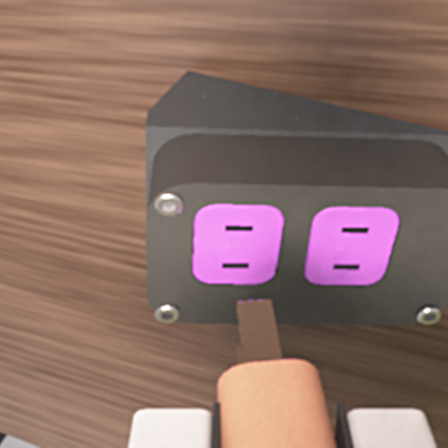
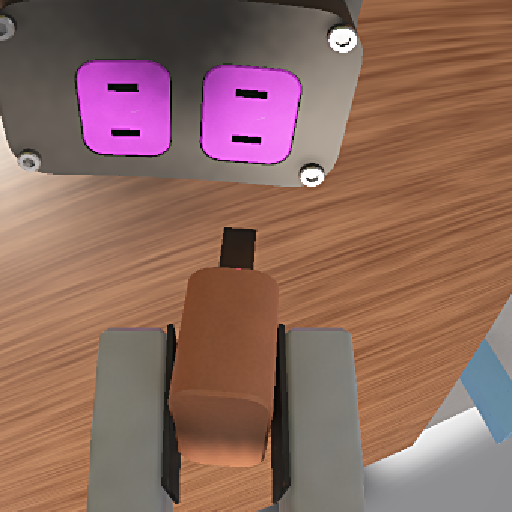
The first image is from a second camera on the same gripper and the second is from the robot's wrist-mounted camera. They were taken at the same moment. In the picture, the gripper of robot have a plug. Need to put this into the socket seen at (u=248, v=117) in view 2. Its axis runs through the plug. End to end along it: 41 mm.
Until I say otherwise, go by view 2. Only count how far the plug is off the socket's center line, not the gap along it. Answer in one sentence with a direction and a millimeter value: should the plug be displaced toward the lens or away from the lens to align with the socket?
It should be displaced 12.2 mm toward the lens.
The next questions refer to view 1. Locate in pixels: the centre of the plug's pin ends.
(252,324)
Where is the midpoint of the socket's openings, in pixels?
(237,247)
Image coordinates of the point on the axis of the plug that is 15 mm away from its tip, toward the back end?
(264,402)
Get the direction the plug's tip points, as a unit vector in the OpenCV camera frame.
[-0.09, -0.49, 0.86]
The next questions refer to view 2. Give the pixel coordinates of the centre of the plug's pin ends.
(239,251)
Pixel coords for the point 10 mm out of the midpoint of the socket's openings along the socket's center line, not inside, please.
(248,141)
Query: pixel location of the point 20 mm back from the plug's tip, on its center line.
(231,331)
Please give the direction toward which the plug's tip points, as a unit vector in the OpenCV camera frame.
[0.09, -0.85, 0.52]
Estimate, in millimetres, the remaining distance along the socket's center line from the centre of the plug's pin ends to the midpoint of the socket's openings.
31.5 mm
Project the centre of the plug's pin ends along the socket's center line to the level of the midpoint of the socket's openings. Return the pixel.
(243,158)
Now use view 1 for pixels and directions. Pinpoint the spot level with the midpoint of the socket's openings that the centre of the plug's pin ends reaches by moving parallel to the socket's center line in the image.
(242,209)
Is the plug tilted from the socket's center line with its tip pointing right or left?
Left
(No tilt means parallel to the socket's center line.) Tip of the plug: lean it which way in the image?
Right
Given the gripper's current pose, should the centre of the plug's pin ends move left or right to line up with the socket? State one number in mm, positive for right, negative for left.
-1.9
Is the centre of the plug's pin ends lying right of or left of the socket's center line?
Right
